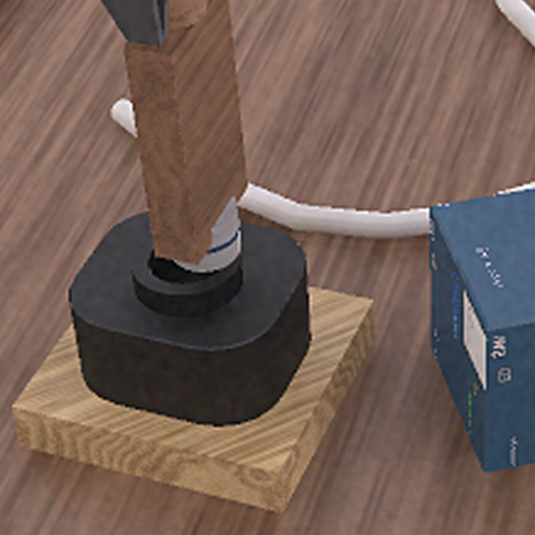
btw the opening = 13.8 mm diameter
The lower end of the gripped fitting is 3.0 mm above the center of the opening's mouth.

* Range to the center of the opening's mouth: 34.3 cm
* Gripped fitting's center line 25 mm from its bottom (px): [192, 141]

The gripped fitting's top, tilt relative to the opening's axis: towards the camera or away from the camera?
Towards

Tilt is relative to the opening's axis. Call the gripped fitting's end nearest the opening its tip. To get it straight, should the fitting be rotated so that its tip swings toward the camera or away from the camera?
Toward the camera
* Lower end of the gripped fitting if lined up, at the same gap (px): [184, 246]
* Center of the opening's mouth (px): [185, 259]
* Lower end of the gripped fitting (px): [206, 249]

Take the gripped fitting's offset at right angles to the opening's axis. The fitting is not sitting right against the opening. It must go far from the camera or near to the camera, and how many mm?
Far from the camera, by 1.5 mm.

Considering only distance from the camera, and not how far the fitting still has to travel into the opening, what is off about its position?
It is too close to the camera
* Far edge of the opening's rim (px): [183, 236]

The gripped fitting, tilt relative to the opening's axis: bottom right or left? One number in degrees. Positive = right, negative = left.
1
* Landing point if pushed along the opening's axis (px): [207, 262]
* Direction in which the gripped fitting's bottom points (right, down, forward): [0.07, 0.74, 0.67]
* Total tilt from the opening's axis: 2°
